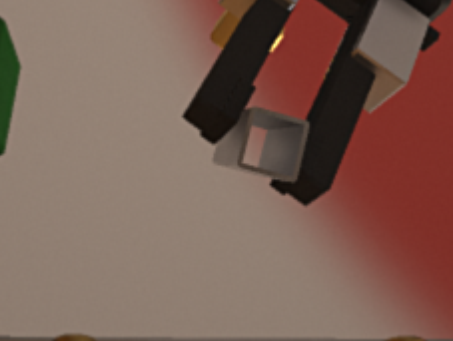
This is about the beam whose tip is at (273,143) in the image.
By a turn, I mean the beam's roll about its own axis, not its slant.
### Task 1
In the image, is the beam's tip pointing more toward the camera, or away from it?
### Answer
toward

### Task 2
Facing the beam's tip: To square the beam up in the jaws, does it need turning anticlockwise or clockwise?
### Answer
clockwise
